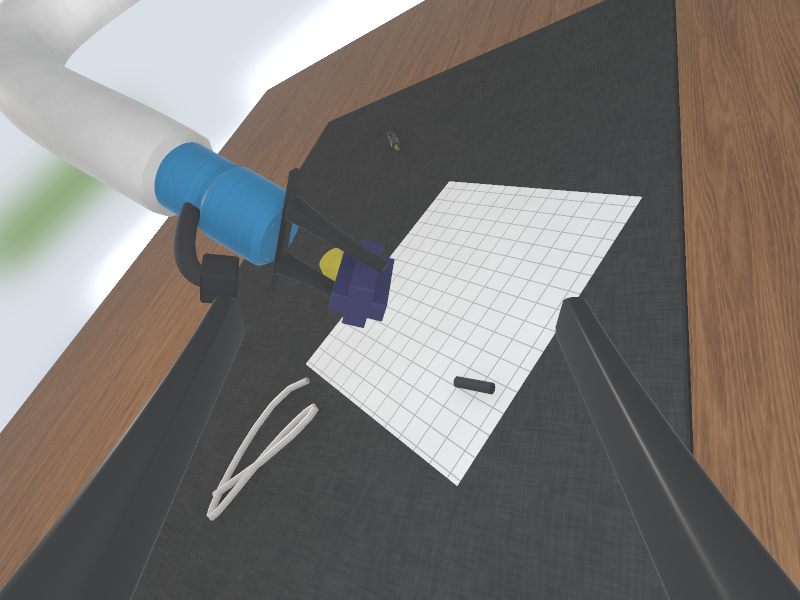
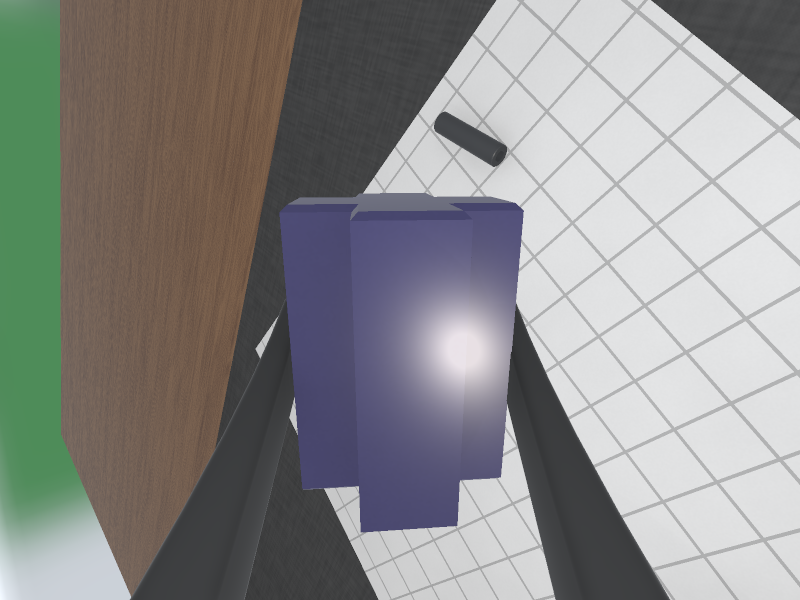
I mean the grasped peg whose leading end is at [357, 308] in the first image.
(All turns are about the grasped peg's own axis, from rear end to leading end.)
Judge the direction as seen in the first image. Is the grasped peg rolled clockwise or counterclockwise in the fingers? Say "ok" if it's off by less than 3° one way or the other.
Counterclockwise
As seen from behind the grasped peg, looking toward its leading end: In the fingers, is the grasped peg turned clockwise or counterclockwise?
Clockwise
